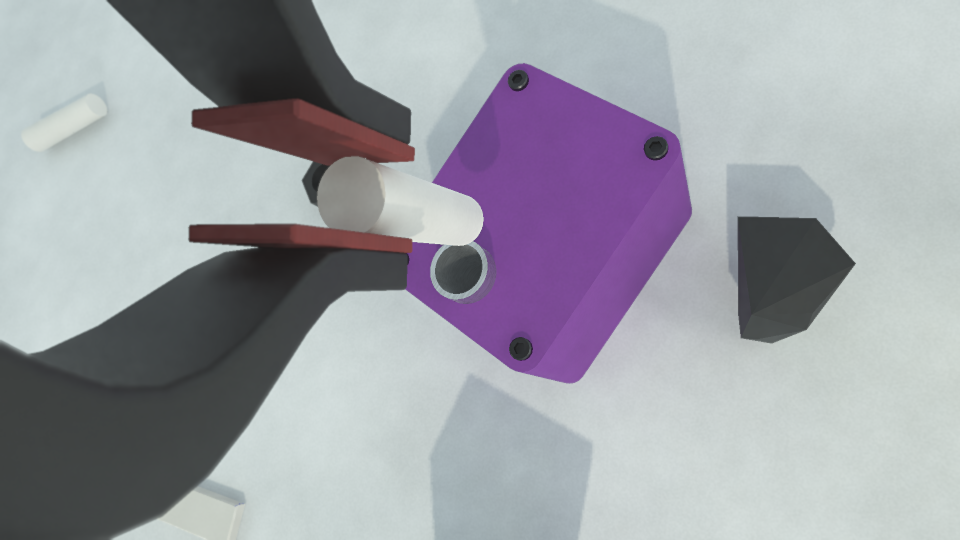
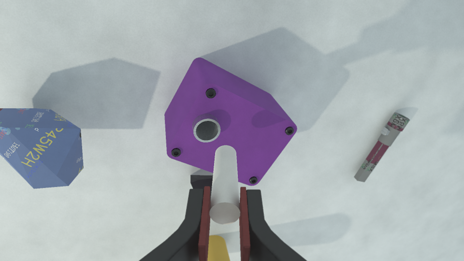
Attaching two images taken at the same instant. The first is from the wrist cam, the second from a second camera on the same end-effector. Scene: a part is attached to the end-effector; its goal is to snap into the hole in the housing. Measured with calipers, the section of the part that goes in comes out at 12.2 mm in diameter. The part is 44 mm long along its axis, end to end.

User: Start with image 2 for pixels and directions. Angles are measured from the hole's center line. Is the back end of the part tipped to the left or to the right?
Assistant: left
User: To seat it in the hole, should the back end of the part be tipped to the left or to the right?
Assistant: right
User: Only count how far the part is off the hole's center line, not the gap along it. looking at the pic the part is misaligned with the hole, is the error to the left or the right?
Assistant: to the right
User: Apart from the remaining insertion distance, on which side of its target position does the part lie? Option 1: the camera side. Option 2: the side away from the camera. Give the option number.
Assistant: 2
